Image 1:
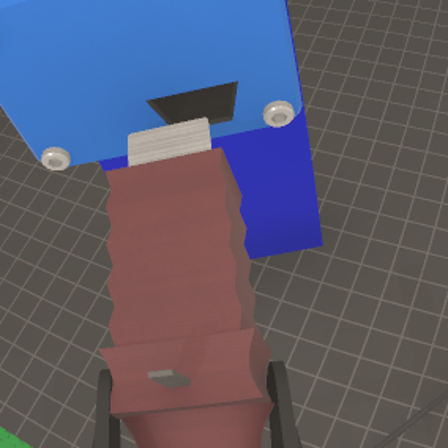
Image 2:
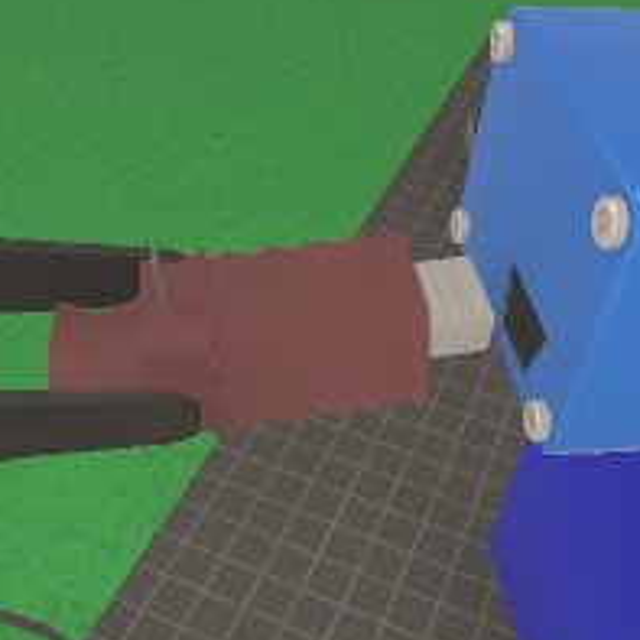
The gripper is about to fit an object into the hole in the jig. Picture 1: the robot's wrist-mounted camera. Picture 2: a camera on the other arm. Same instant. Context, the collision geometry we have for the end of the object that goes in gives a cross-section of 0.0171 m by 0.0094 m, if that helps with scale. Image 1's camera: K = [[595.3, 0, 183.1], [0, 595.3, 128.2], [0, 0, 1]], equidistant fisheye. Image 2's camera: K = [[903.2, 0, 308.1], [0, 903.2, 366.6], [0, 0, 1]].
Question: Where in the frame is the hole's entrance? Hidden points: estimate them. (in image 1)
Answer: [197, 109]

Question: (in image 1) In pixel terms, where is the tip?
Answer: [173, 136]

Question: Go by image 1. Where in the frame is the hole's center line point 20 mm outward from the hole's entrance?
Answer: [203, 185]

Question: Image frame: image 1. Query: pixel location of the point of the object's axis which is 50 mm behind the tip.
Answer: [193, 377]

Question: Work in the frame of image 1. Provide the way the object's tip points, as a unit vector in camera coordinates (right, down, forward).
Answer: [-0.08, -0.83, 0.56]

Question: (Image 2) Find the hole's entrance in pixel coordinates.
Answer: [520, 323]

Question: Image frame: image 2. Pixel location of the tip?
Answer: [480, 307]

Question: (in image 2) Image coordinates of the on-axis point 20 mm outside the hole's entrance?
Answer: [403, 326]

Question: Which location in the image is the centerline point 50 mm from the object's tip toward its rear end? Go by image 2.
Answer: [190, 345]

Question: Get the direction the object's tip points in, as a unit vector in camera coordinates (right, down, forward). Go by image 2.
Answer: [0.99, -0.13, 0.04]

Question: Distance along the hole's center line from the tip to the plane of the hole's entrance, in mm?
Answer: 5.1 mm

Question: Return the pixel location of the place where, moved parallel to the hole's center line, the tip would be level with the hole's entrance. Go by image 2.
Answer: [509, 306]

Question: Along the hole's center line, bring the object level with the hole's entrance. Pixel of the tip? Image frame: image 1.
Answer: [172, 119]

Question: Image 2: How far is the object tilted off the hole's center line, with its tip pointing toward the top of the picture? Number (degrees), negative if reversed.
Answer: 6

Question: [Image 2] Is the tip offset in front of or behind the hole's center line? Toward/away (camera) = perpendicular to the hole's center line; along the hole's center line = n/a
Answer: behind

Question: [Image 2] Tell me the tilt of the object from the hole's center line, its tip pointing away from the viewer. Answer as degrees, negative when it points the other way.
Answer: -5

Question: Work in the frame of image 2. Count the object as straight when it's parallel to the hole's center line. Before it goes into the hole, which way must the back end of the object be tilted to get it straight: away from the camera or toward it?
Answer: The back end must be tilted 5° toward the camera.

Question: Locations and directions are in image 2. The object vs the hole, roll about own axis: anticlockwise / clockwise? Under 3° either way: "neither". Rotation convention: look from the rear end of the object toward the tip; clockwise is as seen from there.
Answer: neither

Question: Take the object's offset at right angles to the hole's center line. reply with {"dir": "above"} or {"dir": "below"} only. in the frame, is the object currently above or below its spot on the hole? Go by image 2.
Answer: {"dir": "above"}

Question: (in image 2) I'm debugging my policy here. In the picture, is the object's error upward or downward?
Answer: Upward

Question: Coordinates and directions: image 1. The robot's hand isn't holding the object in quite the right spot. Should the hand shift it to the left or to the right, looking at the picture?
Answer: It should shift it to the right.

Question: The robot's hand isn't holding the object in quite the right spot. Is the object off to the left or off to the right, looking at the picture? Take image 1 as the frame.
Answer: It's off to the left.
